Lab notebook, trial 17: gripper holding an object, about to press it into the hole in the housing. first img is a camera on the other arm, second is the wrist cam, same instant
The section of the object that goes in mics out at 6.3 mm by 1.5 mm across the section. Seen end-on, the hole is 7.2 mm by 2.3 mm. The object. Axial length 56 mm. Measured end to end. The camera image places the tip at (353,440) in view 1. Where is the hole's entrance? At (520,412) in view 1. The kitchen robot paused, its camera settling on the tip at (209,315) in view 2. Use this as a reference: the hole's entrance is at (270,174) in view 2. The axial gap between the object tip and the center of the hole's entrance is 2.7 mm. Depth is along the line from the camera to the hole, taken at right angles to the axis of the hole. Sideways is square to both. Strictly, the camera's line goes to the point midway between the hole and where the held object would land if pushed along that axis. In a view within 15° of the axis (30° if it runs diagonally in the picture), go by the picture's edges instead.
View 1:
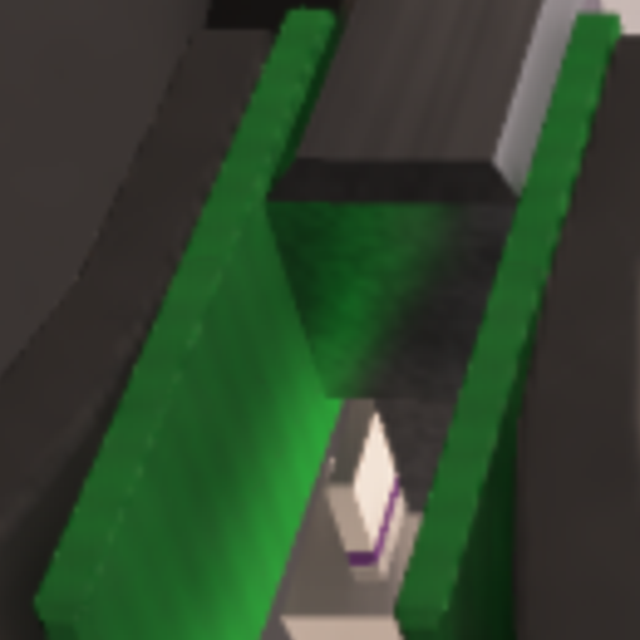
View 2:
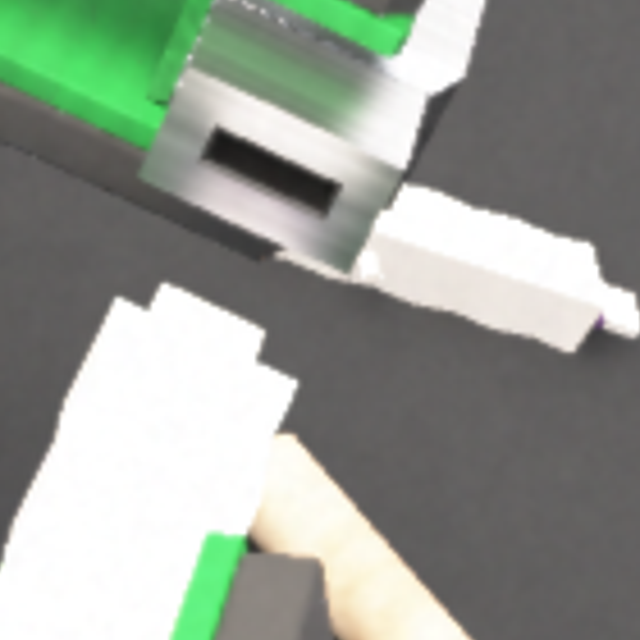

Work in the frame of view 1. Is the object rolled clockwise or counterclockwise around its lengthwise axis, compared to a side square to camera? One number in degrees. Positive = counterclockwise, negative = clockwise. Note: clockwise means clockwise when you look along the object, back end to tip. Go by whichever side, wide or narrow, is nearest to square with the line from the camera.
25

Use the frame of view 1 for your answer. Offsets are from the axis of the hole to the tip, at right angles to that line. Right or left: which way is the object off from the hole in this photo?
It's off to the left.

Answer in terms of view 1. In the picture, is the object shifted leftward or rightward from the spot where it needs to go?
It's shifted leftward.

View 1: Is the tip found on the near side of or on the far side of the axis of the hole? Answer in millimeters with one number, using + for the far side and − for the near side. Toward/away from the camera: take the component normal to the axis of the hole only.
4.0

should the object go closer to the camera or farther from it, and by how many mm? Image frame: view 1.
closer to the camera, 4.0 mm
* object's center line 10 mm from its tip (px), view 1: (392,563)
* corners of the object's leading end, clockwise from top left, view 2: (163,283), (263,330), (254,347), (154,300)
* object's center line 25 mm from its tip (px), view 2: (106,591)
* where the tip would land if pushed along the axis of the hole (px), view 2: (218,290)
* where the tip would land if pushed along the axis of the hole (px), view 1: (343,405)
